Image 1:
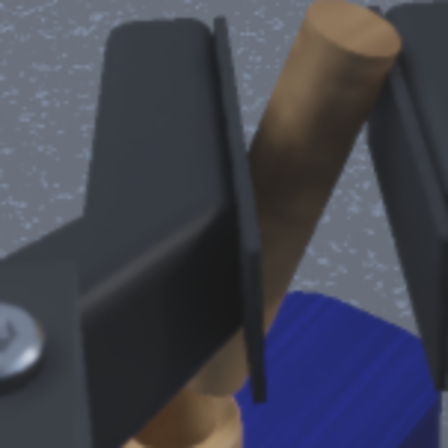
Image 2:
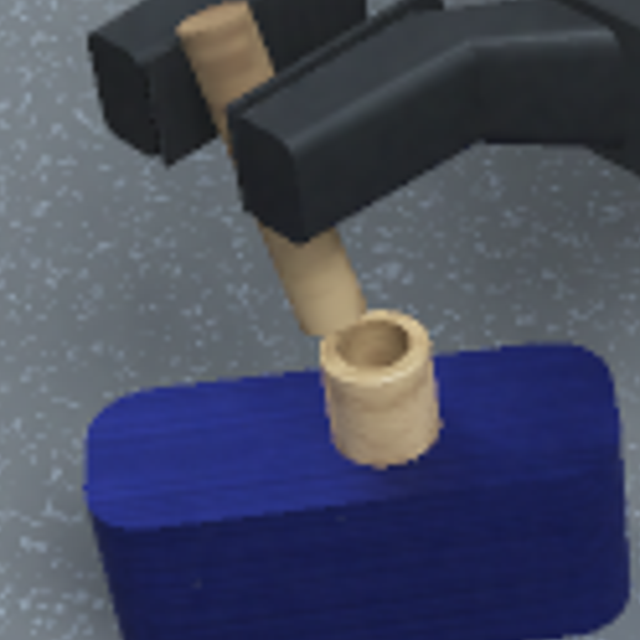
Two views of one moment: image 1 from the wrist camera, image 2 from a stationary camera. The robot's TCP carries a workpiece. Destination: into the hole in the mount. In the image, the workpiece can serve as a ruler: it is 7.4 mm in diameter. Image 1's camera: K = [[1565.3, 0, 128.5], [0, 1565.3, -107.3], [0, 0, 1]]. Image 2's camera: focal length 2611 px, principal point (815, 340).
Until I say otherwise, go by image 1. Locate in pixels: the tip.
(204, 363)
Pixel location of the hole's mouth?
(170, 416)
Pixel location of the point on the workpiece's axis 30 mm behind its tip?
(330, 80)
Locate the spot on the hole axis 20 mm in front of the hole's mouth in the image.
(157, 227)
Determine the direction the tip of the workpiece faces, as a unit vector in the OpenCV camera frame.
[-0.30, 0.85, 0.43]
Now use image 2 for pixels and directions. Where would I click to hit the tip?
(334, 318)
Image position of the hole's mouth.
(374, 344)
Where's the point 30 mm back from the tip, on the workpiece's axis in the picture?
(231, 62)
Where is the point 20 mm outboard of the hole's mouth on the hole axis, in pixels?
(352, 198)
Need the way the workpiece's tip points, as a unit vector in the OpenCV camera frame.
[0.27, 0.86, 0.44]
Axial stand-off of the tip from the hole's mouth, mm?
3.5 mm
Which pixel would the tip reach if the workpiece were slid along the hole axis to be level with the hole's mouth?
(338, 342)
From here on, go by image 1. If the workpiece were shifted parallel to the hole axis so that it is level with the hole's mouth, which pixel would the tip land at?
(206, 394)
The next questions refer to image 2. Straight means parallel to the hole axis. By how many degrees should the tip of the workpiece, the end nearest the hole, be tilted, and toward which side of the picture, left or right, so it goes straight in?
12° to the left
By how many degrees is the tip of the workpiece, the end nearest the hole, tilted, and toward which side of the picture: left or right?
12° to the right
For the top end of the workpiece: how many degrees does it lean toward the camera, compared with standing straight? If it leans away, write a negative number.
-18°
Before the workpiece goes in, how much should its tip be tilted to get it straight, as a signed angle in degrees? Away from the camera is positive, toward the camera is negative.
+18°
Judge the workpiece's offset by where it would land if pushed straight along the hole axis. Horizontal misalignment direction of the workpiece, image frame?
left
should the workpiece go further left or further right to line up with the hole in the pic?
further right
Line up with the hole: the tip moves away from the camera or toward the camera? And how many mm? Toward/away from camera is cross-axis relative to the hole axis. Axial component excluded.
Toward, 1.1 mm
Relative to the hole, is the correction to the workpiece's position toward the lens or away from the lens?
Toward the lens
